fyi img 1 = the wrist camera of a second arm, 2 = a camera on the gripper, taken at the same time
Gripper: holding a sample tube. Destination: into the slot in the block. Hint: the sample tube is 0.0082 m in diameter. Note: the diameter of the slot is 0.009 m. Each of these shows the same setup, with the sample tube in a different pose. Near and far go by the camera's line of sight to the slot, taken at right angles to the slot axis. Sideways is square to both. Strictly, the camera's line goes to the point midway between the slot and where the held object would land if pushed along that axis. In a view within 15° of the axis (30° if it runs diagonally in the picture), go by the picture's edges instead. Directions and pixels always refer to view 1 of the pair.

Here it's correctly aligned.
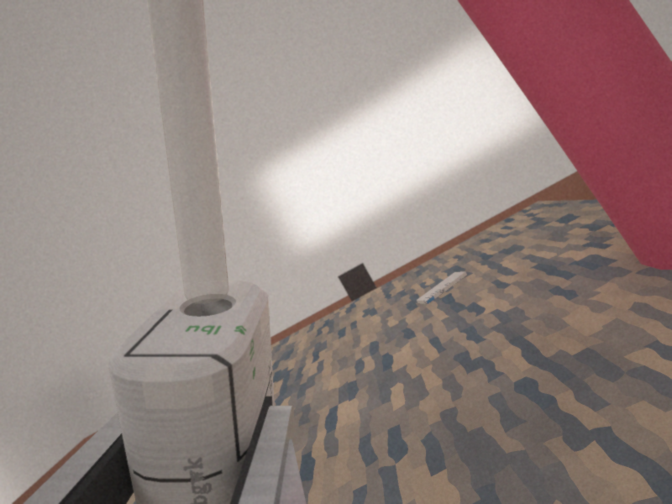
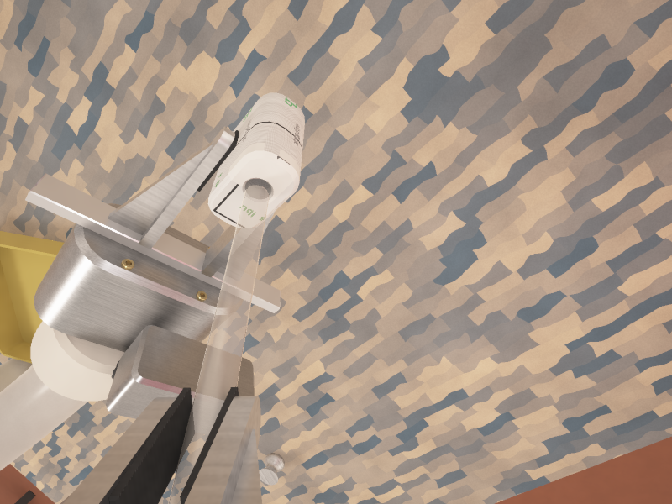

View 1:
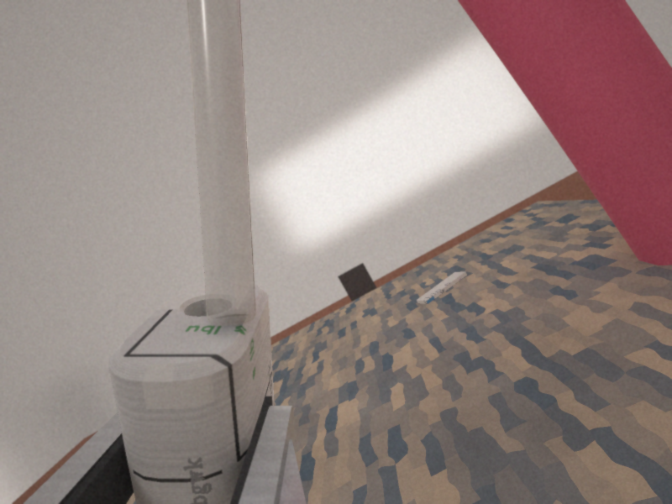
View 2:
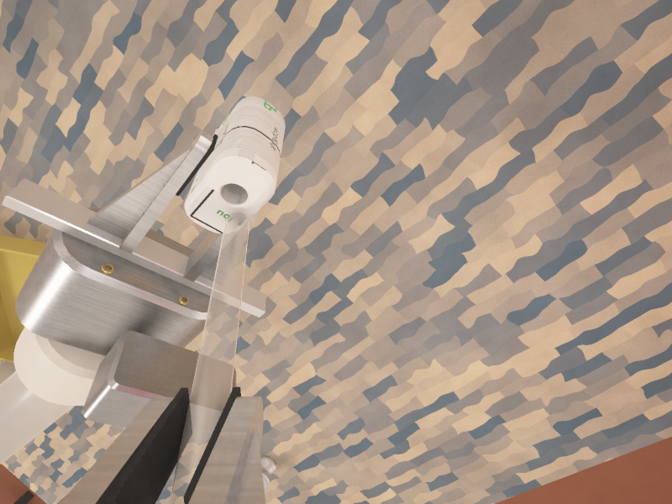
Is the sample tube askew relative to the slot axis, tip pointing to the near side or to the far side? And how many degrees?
11° to the near side
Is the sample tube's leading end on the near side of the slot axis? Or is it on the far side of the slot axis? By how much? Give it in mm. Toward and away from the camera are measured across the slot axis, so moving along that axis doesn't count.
10.0 mm to the near side
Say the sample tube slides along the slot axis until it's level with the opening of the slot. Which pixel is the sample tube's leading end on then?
(232, 324)
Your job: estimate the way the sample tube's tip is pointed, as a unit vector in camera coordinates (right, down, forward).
[0.03, 0.99, 0.10]

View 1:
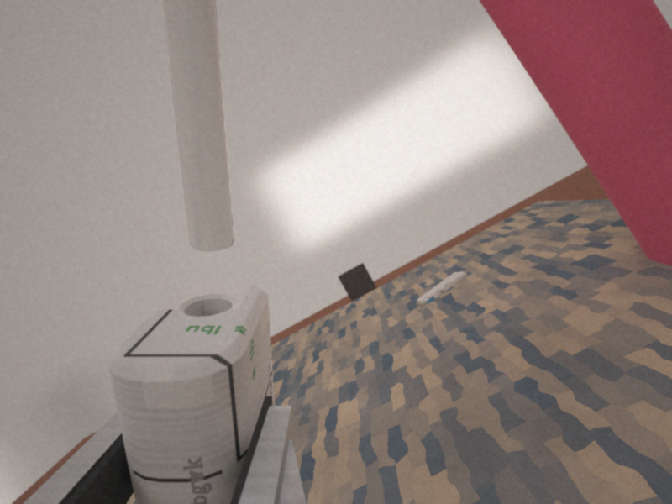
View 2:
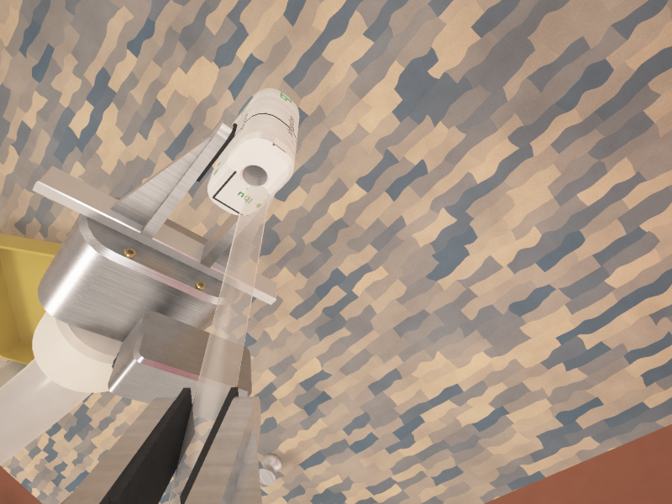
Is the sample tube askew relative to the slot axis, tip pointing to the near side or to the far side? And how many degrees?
2° to the far side
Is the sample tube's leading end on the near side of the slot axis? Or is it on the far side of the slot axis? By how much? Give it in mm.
2.0 mm to the far side
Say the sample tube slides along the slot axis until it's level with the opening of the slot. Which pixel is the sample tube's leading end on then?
(217, 299)
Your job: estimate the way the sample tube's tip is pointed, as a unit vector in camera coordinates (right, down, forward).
[-0.01, 0.95, 0.31]
